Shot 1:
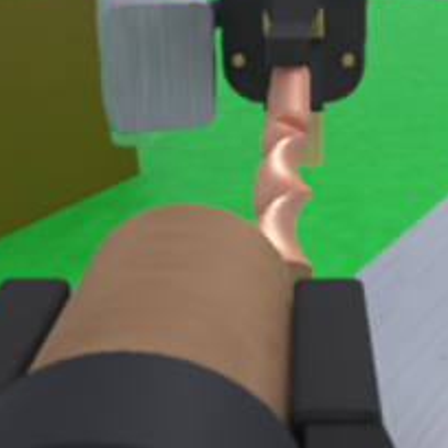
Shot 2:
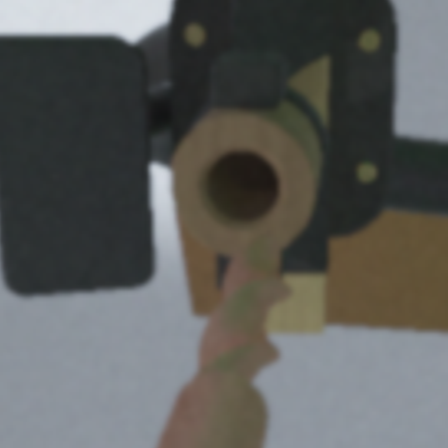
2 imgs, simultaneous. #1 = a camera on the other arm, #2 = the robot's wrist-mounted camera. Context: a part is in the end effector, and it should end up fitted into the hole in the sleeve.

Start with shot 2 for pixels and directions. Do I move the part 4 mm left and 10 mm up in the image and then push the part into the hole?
Yes. It's already straight, so go ahead.
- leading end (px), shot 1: [276, 275]
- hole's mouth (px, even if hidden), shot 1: [191, 295]
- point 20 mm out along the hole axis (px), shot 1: [212, 219]
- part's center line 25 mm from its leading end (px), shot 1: [282, 198]
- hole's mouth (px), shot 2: [242, 187]
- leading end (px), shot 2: [265, 263]
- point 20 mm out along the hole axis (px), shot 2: [229, 215]
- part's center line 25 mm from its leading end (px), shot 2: [250, 313]
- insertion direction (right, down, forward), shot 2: [-0.03, -0.34, 0.94]
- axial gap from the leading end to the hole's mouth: 12 mm
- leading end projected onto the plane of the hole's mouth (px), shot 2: [270, 243]
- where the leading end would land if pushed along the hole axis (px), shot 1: [272, 328]
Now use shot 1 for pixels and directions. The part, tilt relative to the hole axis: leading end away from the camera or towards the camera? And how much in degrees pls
0°
